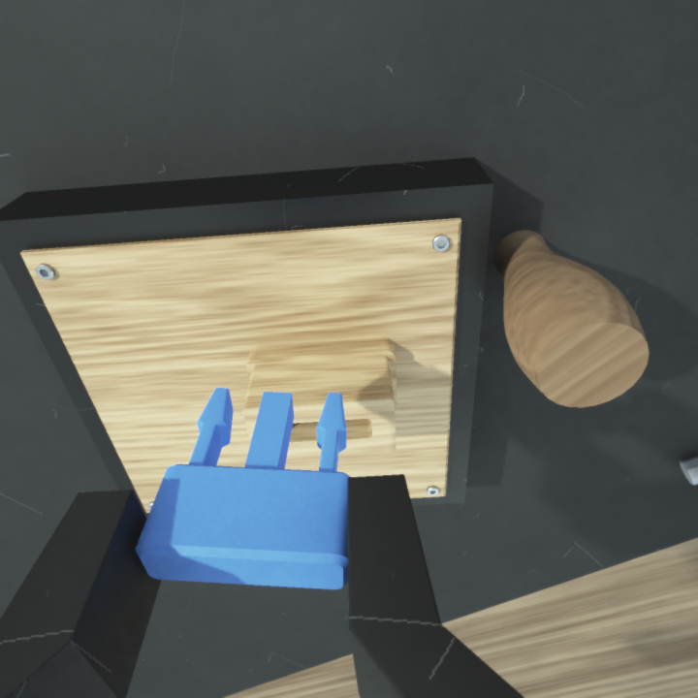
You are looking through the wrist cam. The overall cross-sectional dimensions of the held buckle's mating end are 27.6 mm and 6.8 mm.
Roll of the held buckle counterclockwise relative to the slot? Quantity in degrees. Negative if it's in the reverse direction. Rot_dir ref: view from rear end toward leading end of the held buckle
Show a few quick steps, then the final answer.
Across its leading end, its midline runs from (217, 399) to (342, 405)
Matched to the slot, that would run from (218, 403) to (341, 401)
So it's rolled about 5° clockwise
So: -5
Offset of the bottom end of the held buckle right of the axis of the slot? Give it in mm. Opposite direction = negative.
-10.3
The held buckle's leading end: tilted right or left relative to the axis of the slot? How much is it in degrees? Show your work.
Leading end at (279, 402)
30 mm back along its center line: (249, 544)
If it were straight, that would be at (259, 535)
The difference has a component of 10.8 px left
At about 6.62 px/mm, that's 10.8 / 6.62 = 1.6 mm
Its rear end leans asin(1.6 / 30) = 3° that way, so its leading end points right
So: right, 3°
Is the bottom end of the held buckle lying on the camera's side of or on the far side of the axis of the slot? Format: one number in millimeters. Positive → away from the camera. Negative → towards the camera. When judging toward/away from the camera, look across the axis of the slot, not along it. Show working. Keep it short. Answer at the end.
Leading end at (279, 402), slot at (321, 431)
Gap along the axis ≈ 26.8 mm
Pushed straight in, it lands at (290, 328)
Its miss has a component of 99.7 px towards the camera
Scale that way ≈ 2.96 px/mm
Offset = 99.7 / 2.96 = 33.7 mm
So: -33.7
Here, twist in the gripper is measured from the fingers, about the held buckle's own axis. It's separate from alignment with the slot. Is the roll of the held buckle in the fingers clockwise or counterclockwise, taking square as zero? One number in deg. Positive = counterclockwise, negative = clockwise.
-5
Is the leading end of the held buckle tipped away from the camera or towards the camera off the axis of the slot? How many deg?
towards, 5°
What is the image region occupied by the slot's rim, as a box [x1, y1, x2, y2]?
[269, 418, 372, 443]
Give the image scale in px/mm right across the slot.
3.6
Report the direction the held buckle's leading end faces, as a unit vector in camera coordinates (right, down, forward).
[0.05, -0.65, 0.76]
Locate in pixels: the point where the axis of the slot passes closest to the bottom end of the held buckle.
(317, 511)
